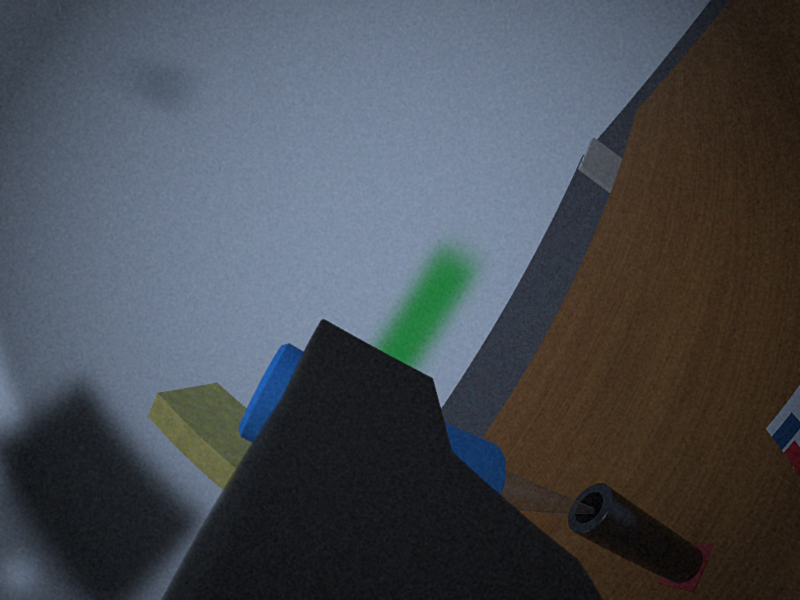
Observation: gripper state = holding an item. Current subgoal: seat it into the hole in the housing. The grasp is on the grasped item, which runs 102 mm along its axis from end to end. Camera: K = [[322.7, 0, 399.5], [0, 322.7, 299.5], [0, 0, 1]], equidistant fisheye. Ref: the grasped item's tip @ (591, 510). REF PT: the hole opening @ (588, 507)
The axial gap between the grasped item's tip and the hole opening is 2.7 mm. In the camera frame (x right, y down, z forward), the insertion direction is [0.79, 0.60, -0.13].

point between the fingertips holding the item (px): (340, 405)
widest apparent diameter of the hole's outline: 36 px
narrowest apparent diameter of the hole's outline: 21 px
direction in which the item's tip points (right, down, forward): [0.84, 0.50, 0.20]
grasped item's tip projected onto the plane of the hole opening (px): (596, 513)
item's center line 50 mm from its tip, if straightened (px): (478, 434)
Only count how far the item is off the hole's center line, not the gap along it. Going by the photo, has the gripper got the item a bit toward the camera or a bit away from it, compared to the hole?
A bit toward the camera, 5.3 mm.
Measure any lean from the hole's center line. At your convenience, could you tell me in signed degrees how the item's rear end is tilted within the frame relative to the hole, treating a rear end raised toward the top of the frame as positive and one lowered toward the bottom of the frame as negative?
-10°
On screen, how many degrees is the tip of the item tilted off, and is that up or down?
10°, up
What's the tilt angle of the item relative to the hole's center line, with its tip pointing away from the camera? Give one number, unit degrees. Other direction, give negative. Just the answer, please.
18
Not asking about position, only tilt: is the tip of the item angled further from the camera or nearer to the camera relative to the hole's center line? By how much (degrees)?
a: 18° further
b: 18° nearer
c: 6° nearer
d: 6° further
a
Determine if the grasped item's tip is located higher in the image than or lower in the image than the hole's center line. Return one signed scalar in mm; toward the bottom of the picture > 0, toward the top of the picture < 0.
0.4
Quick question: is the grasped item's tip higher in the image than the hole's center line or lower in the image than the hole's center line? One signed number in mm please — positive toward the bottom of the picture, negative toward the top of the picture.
0.4
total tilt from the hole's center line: 20°
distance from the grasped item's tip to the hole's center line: 5.3 mm
